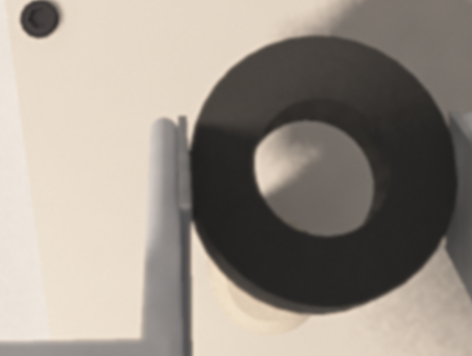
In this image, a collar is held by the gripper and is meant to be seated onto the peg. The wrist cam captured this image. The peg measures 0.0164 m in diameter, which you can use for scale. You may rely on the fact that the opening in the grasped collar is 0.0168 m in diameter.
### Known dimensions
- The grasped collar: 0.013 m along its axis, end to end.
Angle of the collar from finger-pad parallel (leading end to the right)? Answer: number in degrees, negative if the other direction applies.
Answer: -1

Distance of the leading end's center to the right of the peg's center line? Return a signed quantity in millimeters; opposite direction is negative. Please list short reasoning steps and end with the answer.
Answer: Leading end at [310, 183], peg at [269, 275]
Gap along the axis ≈ 11.0 mm
Pushed straight on, it lands at [301, 183]
Its miss has a component of 33.4 px to the right
Scale that way ≈ 7.06 px/mm
Offset = 33.4 / 7.06 = 4.7 mm
Final answer: +4.7

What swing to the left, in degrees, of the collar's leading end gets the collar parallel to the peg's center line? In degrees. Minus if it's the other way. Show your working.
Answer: Leading end at [310, 183]
10 mm back along its center line: [320, 170]
If it were straight, that would be at [319, 183]
The difference has a component of 1.0 px to the right
At about 7.96 px/mm, that's 1.0 / 7.96 = 0.1 mm
Its rear end leans asin(0.1 / 10) = 1° that way, so its leading end points to the left
Final answer: -1

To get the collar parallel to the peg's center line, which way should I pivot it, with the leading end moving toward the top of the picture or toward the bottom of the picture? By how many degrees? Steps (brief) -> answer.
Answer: Leading end at [310, 183]
10 mm back along its center line: [320, 170]
If it were straight, that would be at [319, 183]
The difference has a component of 13.9 px toward the top of the picture
At about 8.19 px/mm, that's 13.9 / 8.19 = 1.7 mm
Its rear end leans asin(1.7 / 10) = 10° that way, so its leading end points toward the bottom of the picture
Final answer: up, 10°

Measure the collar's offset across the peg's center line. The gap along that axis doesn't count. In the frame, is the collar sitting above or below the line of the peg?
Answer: Above

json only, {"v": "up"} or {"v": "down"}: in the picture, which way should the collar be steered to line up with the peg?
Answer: {"v": "down"}

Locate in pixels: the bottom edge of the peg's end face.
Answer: [270, 322]

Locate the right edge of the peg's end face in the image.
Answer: [313, 275]

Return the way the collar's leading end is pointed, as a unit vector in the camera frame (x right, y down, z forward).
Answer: [-0.03, 0.38, 0.92]

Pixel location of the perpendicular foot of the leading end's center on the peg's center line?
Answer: [276, 282]
